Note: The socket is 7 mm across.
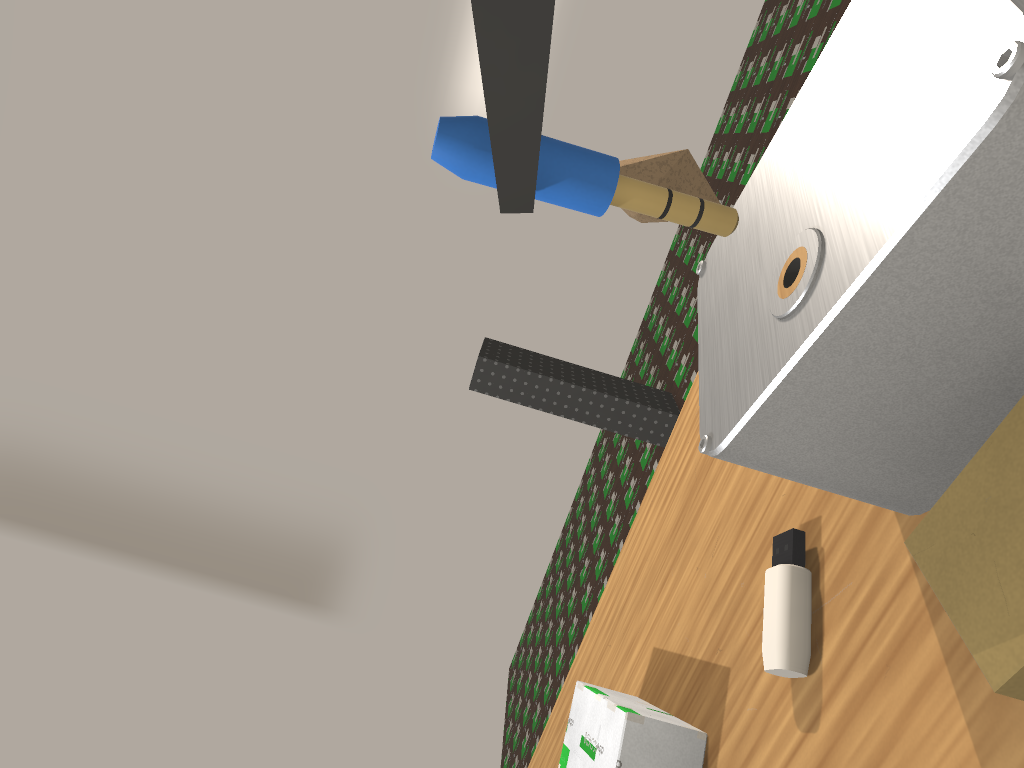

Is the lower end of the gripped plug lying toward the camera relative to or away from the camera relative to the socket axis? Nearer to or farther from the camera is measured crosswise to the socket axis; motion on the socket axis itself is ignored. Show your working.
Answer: Tip at (732, 223), socket at (791, 272)
Gap along the axis ≈ 15.6 mm
Pushed straight in, it lands at (799, 244)
Its miss has a component of 4.5 px away from the camera
Scale that way ≈ 1.78 px/mm
Offset = 4.5 / 1.78 = 2.5 mm
Answer: Away

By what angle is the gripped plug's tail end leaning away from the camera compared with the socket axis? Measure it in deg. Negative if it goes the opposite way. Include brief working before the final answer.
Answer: If it were straight, the gripped plug would be seen about 74° from end-on
It's seen about 62° from end-on
Its tail end leans 74 - 62 = 12° toward the camera, so its tip points away from the camera
Answer: -12

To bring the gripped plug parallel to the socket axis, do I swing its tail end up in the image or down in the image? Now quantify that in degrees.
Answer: Up, 1°

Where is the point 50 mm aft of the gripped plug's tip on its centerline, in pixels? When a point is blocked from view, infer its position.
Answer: (516, 161)

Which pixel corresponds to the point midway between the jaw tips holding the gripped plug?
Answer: (516, 178)

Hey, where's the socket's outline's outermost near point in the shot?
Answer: (797, 275)

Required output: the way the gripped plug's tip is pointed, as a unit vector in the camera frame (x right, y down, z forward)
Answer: [0.95, 0.20, 0.22]
